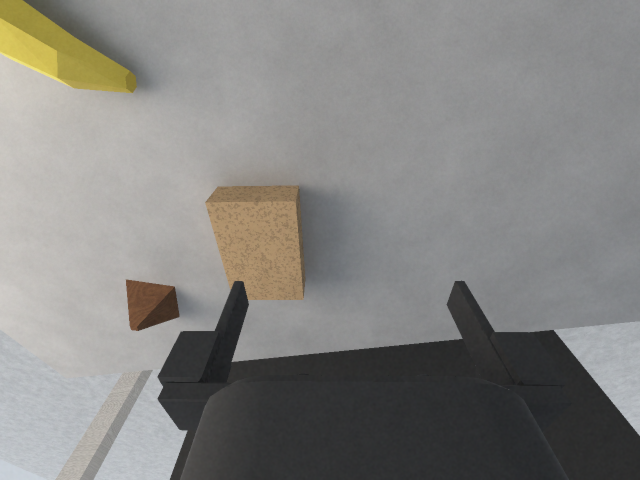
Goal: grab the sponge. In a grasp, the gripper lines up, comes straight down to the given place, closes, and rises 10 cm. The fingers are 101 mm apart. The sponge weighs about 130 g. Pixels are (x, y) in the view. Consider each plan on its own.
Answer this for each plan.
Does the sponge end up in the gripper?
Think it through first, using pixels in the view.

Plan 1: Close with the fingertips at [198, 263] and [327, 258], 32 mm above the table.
Way in: clear.
Between the pads: nothing. They close 5 mm short of it.
Answer: No

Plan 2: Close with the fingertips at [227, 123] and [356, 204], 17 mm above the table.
Way in: clear.
Between the pads: nothing. They close 9 mm to the side of it.
Answer: No

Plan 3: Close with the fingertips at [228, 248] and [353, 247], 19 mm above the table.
Way in: a finger hits the sponge at [223, 261].
Answer: No

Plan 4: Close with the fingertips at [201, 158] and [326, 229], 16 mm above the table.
Way in: clear.
The fingers overlap it by 11 mm from their tips.
They meet a corner or a slope.
That's too steep for friction to hold.
Answer: No

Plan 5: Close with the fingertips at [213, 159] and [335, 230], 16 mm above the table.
Way in: clear.
The fingers overlap it by 12 mm from their tips.
They meet a corner or a slope.
That's too steep for friction to hold.
Answer: No
